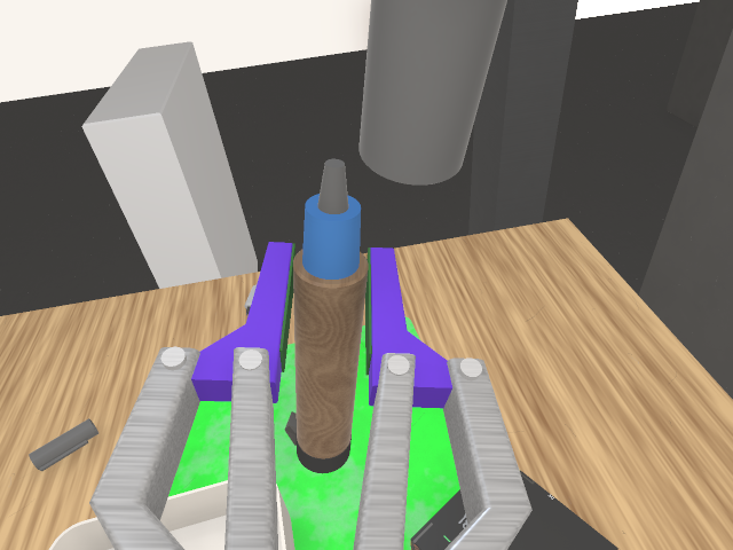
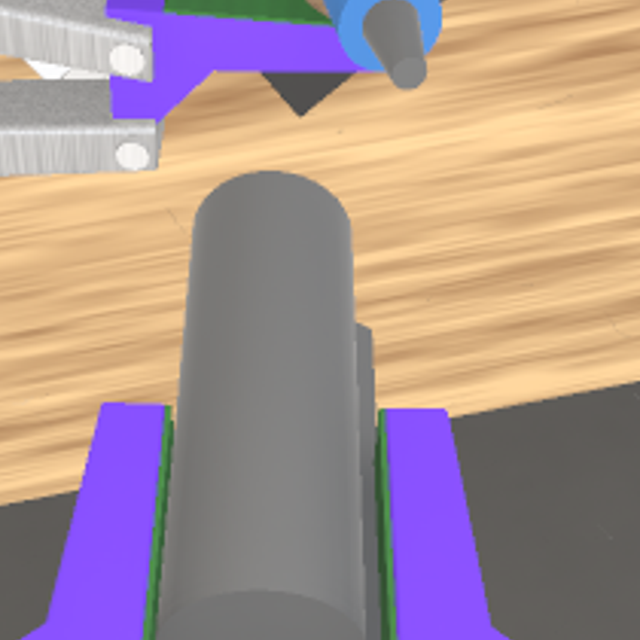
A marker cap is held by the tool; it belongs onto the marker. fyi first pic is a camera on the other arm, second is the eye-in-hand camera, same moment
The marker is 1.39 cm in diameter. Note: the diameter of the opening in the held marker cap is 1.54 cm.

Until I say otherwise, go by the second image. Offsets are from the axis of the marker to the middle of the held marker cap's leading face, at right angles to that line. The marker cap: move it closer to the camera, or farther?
Closer
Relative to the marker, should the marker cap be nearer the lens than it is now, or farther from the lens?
Nearer
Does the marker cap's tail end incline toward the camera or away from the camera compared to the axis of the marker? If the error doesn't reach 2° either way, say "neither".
toward
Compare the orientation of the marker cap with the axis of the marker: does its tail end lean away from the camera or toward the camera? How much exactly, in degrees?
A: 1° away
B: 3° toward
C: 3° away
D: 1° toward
B
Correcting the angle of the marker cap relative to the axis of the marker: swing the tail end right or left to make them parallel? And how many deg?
9° right
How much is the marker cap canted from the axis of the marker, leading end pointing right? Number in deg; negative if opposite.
+9
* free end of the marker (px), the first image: x=334, y=163
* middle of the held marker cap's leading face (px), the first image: x=410, y=153
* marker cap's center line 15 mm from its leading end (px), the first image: x=426, y=67
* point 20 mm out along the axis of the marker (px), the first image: x=338, y=63
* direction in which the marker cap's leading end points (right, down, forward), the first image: [-0.09, 0.65, 0.75]
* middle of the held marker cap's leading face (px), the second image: x=272, y=235
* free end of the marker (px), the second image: x=409, y=74
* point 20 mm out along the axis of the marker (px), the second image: x=450, y=181
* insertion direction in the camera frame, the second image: [-0.19, -0.75, 0.63]
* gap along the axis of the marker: 10.9 mm
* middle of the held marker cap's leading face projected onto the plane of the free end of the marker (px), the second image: x=259, y=176
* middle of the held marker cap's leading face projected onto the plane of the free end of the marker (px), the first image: x=402, y=208
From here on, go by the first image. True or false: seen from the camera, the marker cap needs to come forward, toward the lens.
False
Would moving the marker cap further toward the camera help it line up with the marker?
No
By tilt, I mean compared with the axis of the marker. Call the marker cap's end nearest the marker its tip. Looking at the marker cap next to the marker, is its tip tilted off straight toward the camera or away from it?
Its tip is tilted off away from the camera.
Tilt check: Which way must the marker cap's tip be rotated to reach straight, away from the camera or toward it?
The tip must be rotated 9° toward the camera.
